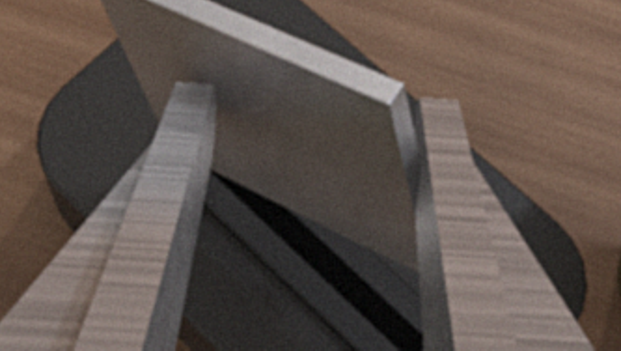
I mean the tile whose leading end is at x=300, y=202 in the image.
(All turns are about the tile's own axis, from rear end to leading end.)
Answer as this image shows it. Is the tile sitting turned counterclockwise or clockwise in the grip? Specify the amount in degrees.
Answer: 29° clockwise
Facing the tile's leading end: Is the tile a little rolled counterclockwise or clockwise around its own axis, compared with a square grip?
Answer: Counterclockwise
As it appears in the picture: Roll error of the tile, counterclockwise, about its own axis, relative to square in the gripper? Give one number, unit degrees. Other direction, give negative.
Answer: -29
